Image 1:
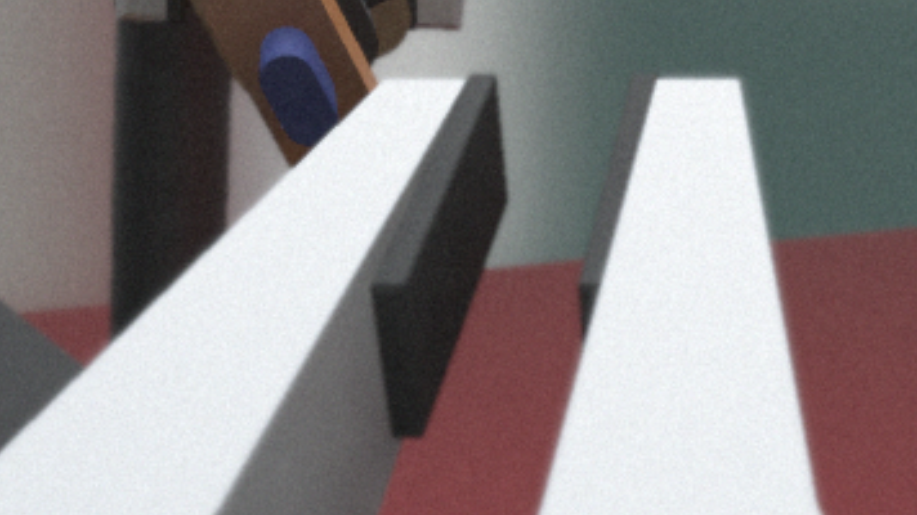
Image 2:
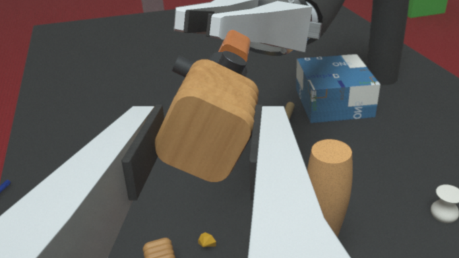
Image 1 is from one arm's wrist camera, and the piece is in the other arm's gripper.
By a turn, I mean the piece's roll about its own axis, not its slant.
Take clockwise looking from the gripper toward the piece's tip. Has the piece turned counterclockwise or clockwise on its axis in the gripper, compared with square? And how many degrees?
28° clockwise
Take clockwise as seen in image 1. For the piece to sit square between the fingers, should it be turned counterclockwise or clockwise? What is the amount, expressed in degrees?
28° clockwise
